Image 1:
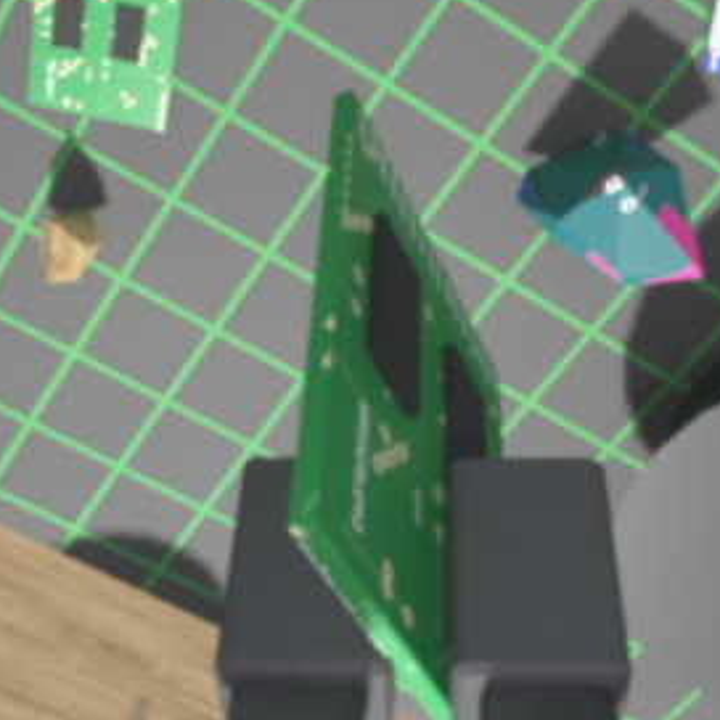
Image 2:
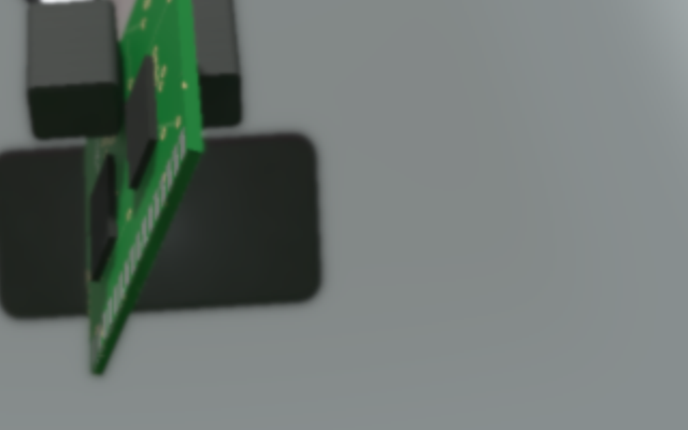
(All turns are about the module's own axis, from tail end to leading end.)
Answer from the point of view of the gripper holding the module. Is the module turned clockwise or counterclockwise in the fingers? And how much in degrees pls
Counterclockwise, 22°

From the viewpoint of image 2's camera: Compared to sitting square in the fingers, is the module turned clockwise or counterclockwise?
Clockwise

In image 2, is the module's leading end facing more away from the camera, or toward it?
Toward

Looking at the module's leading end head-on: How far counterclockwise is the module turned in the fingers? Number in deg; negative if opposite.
-22

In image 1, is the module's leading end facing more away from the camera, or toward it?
Away
